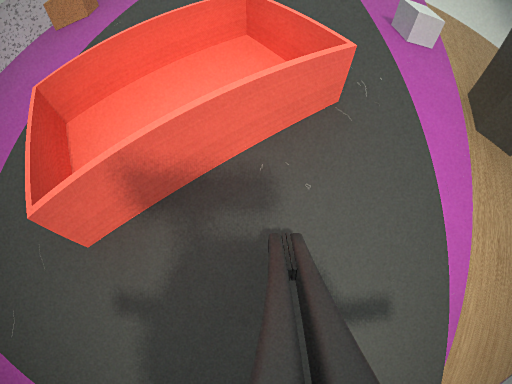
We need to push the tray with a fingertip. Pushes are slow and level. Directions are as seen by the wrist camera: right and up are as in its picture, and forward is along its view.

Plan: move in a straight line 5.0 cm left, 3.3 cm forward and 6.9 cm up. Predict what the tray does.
It slides along with almost no turn.

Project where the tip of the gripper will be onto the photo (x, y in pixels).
(194, 111)

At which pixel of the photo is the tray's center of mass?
(176, 88)

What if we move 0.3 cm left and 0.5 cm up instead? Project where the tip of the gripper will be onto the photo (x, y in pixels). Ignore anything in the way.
(277, 226)

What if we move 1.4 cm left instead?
(254, 238)

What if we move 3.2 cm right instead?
(352, 235)

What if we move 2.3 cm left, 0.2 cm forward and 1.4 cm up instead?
(233, 206)
